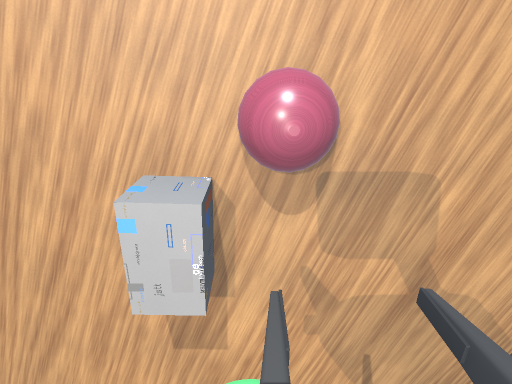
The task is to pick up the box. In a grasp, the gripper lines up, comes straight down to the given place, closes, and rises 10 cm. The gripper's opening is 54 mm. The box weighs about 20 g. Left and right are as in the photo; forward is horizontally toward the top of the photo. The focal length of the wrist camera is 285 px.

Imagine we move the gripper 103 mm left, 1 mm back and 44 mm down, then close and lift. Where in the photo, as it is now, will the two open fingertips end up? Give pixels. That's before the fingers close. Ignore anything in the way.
(80, 241) and (181, 239)

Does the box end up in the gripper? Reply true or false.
false

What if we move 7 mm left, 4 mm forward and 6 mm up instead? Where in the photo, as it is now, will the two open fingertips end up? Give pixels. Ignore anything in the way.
(263, 299) and (408, 297)

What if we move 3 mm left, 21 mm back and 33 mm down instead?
(269, 284) and (370, 283)

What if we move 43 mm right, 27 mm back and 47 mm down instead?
(345, 274) and (437, 273)

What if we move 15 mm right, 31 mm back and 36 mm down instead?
(301, 294) and (398, 292)

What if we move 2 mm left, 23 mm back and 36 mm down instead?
(269, 283) and (369, 282)

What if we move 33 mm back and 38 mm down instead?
(273, 295) and (368, 294)

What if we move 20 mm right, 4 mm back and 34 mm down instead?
(314, 254) and (419, 253)

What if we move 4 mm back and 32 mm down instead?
(275, 258) and (382, 257)
